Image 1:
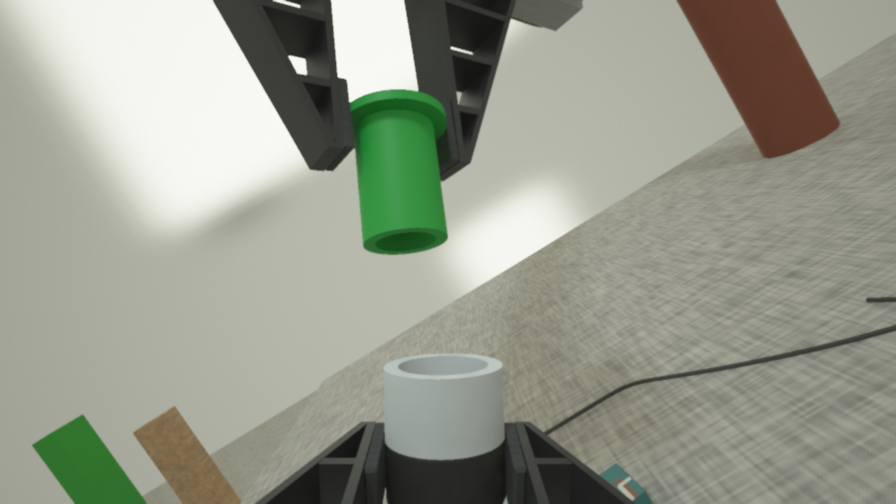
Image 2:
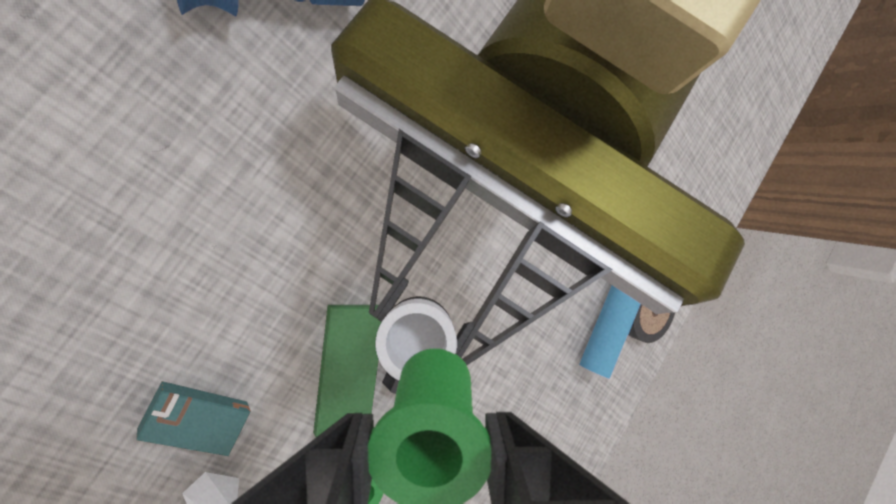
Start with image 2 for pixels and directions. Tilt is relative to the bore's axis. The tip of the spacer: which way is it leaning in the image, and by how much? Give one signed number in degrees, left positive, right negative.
-3°
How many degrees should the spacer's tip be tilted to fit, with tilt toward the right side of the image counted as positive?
-3°
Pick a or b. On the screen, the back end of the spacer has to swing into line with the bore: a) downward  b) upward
b
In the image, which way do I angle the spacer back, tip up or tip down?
Tip down
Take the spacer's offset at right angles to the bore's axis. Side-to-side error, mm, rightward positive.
5.0 mm
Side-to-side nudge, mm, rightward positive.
-5.0 mm
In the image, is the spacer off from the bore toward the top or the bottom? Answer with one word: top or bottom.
bottom
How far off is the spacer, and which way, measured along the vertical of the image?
4.3 mm toward the bottom
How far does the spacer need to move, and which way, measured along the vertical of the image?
4.3 mm toward the top
